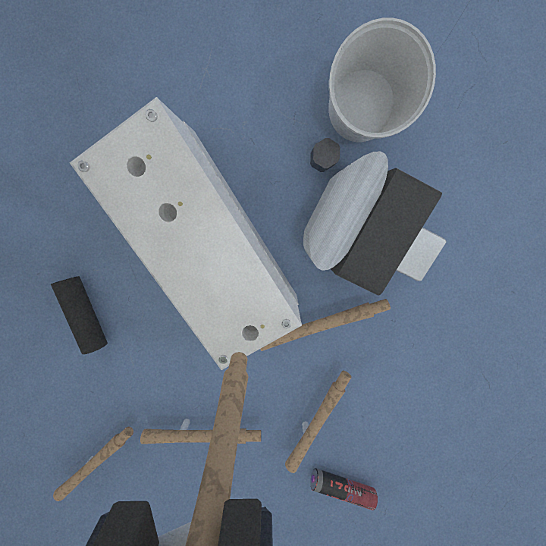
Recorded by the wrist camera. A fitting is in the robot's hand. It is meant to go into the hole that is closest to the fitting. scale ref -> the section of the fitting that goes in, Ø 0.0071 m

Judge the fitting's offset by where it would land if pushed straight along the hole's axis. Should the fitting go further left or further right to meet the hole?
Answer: right
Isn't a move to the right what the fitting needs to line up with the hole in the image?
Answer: Yes
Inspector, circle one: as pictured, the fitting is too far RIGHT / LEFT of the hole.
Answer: Left
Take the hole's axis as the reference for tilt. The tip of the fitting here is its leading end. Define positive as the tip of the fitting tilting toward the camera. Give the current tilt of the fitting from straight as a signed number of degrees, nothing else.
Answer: 5
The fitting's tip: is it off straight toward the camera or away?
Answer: Toward, by 5°.
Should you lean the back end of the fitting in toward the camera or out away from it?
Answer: toward
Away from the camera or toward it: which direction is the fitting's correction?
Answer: Toward the camera.
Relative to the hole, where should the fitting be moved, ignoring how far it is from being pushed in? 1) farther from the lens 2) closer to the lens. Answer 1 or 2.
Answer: 2
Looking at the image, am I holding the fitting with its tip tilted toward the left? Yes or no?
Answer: Yes
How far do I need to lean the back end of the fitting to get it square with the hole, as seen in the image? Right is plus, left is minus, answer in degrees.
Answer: -3°
